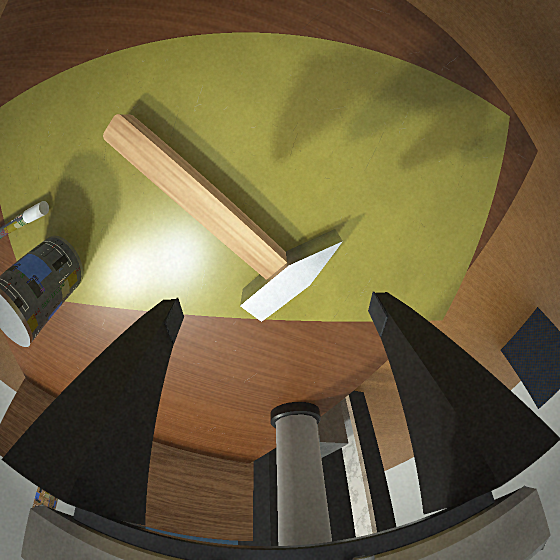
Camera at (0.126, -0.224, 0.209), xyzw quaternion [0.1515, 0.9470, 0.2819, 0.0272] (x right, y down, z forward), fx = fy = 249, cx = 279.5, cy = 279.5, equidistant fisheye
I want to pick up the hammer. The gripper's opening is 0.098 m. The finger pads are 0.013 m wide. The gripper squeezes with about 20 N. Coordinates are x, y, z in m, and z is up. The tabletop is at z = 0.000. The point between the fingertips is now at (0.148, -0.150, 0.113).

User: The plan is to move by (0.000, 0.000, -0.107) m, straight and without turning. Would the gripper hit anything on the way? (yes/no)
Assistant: yes

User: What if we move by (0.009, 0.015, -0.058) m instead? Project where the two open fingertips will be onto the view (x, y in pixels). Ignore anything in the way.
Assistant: (203, 276) and (335, 272)

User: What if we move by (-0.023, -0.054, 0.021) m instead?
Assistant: (144, 209) and (430, 204)

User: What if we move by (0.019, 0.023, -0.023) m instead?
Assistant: (184, 318) and (334, 314)

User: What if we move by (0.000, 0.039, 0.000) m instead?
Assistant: (214, 354) and (374, 347)
